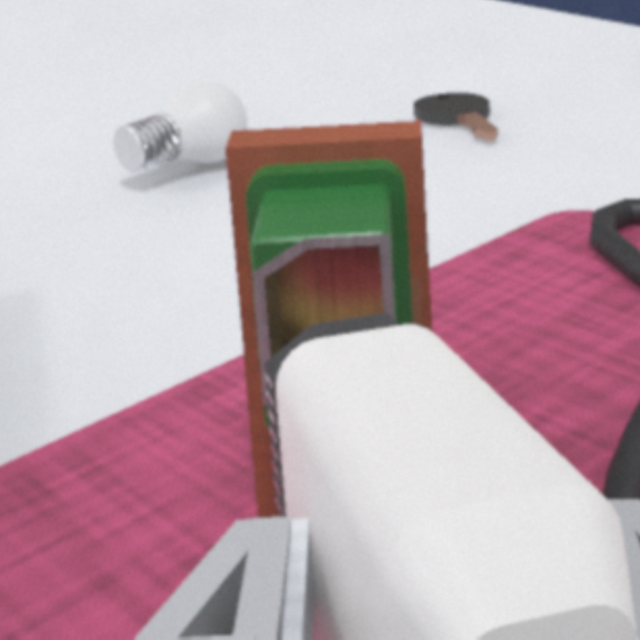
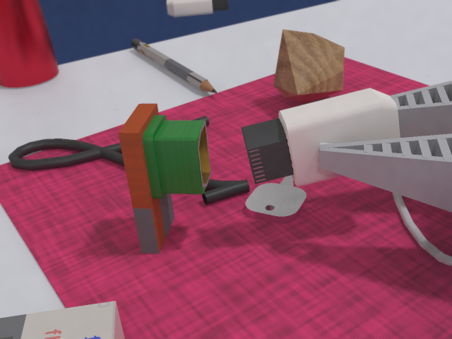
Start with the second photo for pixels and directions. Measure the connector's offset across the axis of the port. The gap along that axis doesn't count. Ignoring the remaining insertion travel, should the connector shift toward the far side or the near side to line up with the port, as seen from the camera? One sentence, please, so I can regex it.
It should shift toward the near side.
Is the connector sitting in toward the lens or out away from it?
out
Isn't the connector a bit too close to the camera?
No
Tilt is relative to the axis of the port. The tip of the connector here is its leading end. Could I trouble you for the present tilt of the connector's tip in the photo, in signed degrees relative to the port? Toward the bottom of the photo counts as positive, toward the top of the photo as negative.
+15°
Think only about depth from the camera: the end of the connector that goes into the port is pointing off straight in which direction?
Toward the camera
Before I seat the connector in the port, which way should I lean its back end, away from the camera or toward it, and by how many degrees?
Toward the camera, by 10 degrees.
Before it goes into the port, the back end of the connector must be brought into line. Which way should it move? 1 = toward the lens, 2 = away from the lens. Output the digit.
1
